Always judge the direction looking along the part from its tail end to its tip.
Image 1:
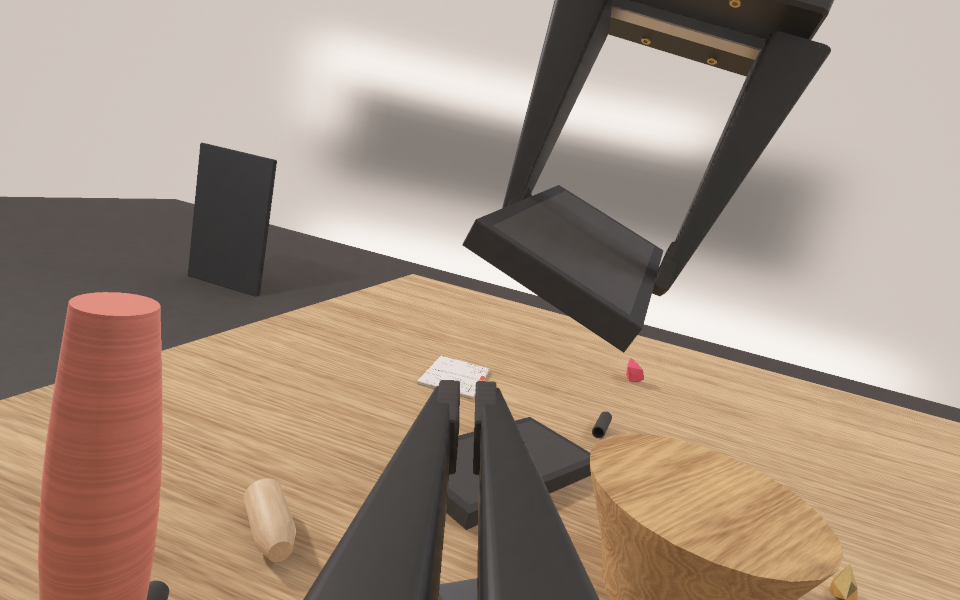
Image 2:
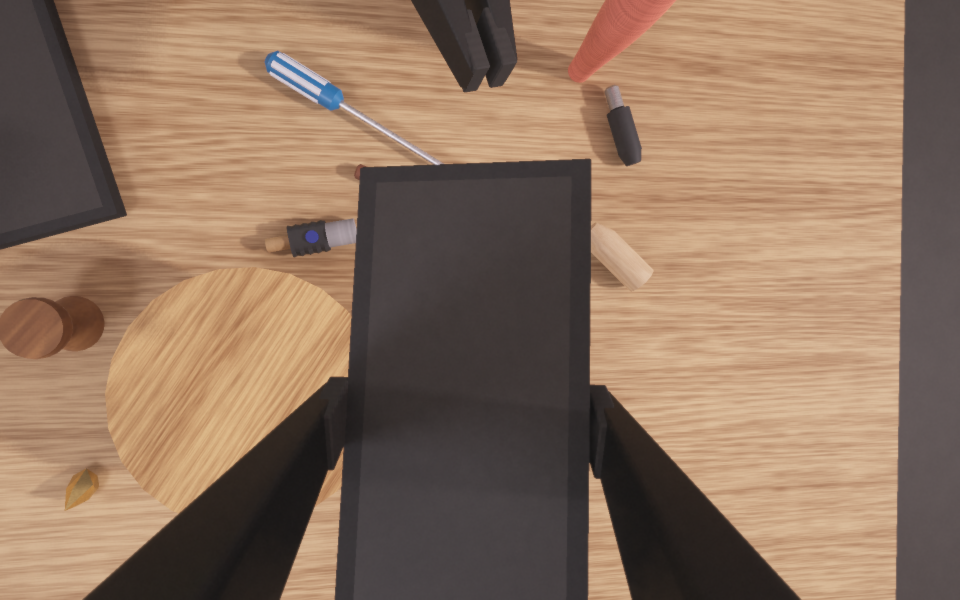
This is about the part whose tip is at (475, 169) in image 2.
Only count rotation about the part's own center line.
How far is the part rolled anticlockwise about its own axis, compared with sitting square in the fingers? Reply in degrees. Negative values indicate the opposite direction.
11
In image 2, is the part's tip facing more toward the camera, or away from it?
Away
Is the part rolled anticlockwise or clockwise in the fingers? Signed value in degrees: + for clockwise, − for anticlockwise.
-11
